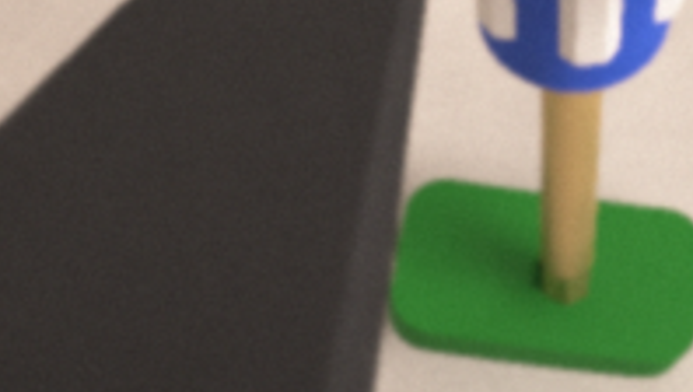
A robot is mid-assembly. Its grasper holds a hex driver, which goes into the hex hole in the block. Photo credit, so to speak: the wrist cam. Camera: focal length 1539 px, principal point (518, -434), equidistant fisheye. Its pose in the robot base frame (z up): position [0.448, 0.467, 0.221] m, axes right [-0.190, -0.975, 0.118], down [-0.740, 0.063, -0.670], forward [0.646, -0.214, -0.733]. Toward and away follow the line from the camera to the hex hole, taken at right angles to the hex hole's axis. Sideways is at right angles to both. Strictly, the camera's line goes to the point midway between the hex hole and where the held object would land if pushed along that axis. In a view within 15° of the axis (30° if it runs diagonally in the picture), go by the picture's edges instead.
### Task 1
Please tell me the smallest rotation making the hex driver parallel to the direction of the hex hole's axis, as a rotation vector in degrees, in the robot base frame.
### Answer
[6, -9, 0]

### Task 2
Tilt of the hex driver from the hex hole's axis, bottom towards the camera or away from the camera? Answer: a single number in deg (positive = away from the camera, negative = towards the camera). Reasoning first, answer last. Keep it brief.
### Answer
Bottom at (566, 284)
50 mm back along its center line: (571, 110)
If it were straight, that would be at (632, 162)
The difference has a component of 22.4 px away from the camera
At about 8.29 px/mm, that's 22.4 / 8.29 = 2.7 mm
Its top leans asin(2.7 / 50) = 3° that way, so its bottom points towards the camera
So: -3

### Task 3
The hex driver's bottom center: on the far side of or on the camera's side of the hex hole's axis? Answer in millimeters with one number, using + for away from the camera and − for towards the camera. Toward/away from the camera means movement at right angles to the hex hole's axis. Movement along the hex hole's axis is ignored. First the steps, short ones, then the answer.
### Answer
Bottom at (566, 284), hex hole at (558, 272)
Gap along the axis ≈ 2.1 mm
Pushed straight in, it lands at (563, 288)
Its miss has a component of 11.8 px towards the camera
Scale that way ≈ 6.72 px/mm
Offset = 11.8 / 6.72 = 1.8 mm
So: -1.8

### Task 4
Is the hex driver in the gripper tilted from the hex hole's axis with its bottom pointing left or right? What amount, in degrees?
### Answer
Right, 10°

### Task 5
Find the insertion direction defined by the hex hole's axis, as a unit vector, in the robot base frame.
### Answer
[0.00, 0.00, -1.00]

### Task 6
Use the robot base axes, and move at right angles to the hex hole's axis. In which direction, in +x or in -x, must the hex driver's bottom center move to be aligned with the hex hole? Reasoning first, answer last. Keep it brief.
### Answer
Move right ≈ -1.7 mm, along [-0.62, -0.79, 0.00]
Move away from the camera ≈ 1.8 mm, along [0.79, -0.62, 0.00]
x: -1.7 × -0.62 + 1.8 × 0.79 = 2.5 mm
So: +x

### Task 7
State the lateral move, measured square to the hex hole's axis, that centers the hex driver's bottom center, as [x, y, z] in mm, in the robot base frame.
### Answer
[2.4, 0.2, 0.0]

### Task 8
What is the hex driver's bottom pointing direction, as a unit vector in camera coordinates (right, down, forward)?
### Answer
[0.01, 0.76, 0.65]

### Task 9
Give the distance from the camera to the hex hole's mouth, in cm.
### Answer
22.1 cm

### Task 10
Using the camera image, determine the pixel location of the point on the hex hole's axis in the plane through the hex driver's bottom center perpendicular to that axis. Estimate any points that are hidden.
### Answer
(561, 268)
